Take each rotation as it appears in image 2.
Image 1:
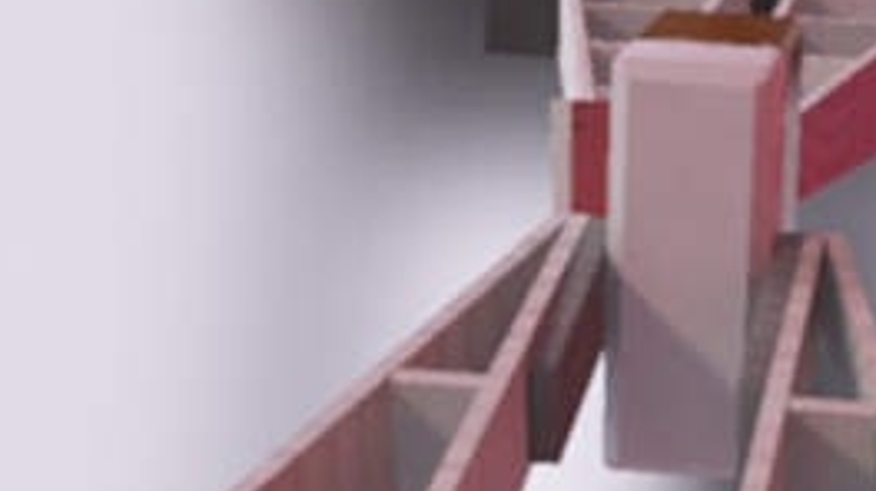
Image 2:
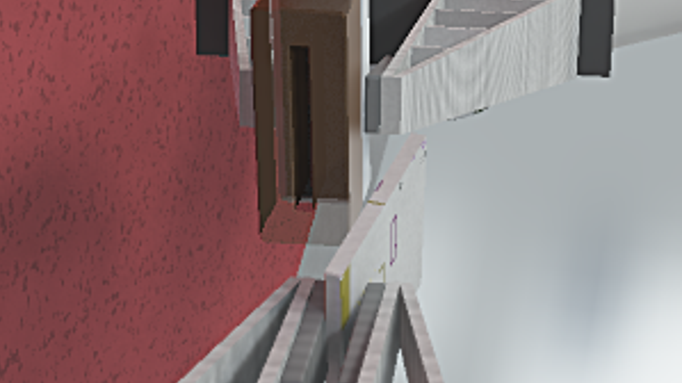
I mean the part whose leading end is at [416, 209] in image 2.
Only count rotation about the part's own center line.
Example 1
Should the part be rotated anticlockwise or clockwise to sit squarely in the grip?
Anticlockwise
